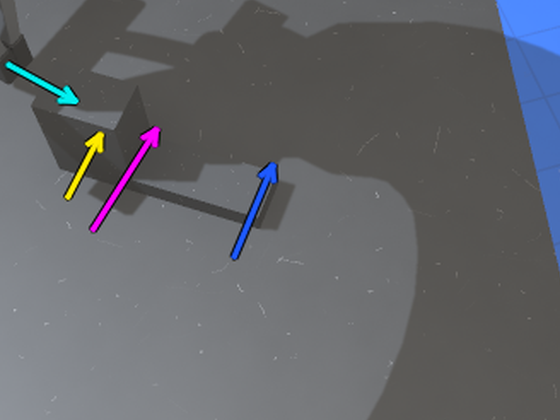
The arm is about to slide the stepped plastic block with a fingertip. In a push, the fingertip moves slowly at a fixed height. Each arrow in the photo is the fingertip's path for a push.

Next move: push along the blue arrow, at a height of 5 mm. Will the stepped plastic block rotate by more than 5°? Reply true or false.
true
